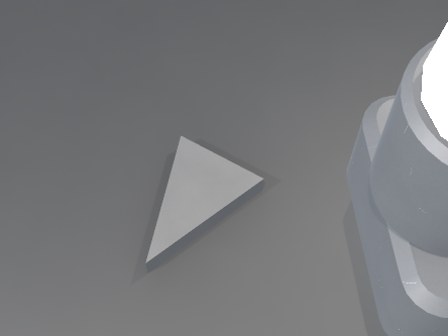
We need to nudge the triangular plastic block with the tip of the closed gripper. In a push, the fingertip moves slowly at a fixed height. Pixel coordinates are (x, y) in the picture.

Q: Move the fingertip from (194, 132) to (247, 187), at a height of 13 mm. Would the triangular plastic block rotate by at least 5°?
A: Yes.
